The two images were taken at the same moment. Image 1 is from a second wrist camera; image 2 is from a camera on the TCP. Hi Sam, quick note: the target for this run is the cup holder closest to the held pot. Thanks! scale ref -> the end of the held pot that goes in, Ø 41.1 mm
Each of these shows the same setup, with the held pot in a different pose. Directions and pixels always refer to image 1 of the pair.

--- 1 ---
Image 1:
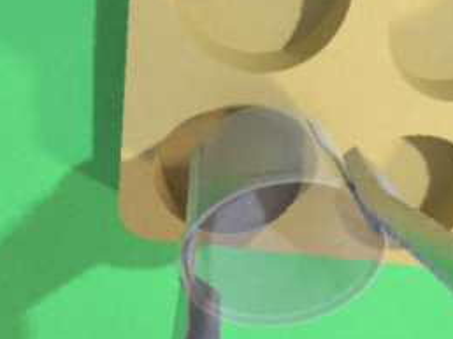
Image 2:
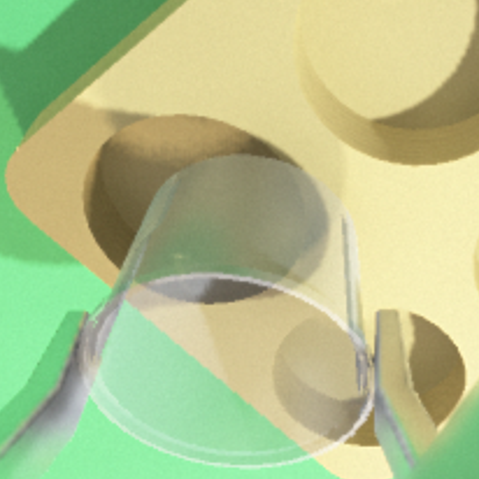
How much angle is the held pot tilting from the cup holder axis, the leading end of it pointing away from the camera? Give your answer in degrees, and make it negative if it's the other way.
-5
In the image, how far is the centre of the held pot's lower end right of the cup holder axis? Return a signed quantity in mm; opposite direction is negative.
10.2
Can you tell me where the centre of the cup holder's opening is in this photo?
(228, 176)
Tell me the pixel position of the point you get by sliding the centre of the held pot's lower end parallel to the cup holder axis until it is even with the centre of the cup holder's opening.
(261, 154)
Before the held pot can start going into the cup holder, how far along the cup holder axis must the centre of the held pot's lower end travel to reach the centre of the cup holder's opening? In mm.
6.8 mm

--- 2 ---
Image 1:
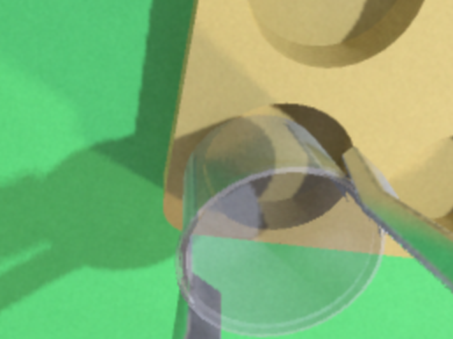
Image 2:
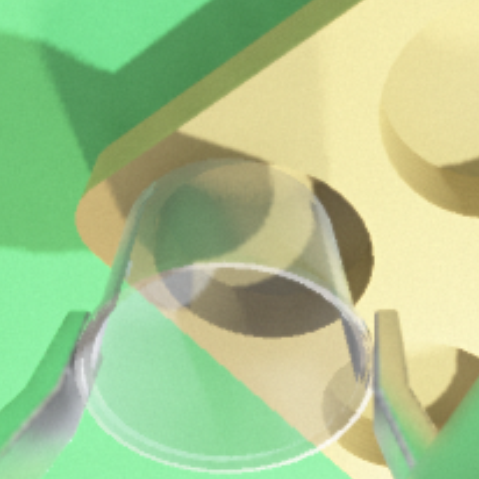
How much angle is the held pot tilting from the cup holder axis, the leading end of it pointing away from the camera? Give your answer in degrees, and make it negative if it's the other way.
4
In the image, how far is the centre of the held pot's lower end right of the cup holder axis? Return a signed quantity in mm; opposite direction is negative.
-7.4
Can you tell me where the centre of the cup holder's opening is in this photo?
(279, 171)
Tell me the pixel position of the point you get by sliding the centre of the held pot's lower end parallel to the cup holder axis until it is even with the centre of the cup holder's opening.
(254, 173)
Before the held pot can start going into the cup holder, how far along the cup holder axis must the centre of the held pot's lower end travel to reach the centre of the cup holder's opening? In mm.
3.1 mm

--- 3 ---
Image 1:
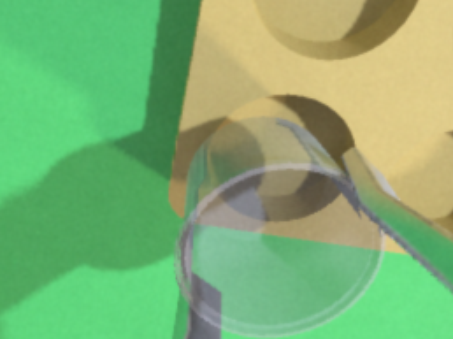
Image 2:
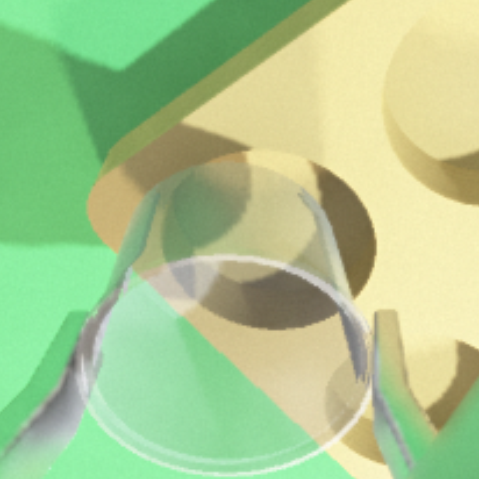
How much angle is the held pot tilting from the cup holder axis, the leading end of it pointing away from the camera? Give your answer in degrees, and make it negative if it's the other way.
4
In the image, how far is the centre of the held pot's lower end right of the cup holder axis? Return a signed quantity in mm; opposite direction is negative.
-7.7
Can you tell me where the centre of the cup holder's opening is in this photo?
(281, 162)
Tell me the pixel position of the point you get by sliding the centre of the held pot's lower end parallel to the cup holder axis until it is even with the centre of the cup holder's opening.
(256, 165)
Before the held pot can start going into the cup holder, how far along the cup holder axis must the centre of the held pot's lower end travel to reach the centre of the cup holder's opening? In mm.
9.1 mm
